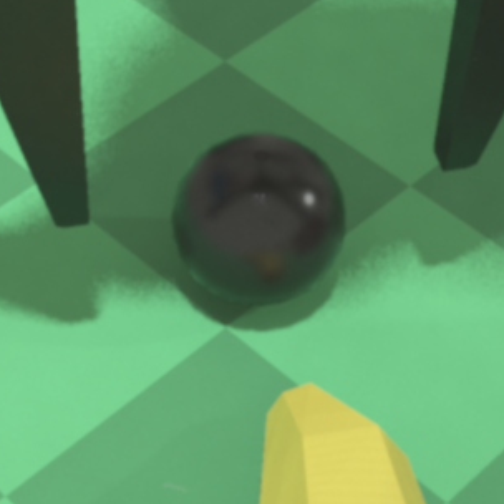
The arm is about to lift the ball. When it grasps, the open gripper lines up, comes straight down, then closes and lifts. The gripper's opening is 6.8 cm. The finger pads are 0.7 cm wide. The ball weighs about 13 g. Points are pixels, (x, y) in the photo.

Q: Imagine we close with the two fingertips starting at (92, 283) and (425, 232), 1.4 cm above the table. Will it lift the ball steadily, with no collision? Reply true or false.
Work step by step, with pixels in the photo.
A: Way in: clear.
The fingers overlap it by 2.1 cm from their tips.
Width at the pads: 3.3 cm
Once gripped, the pads press on it about 20° from head-on.
Weight: about 13 g
Center of mass: (258, 218), 0.7 cm horizontally from the middle of where it's gripped
The pads can hold that.
Answer: true
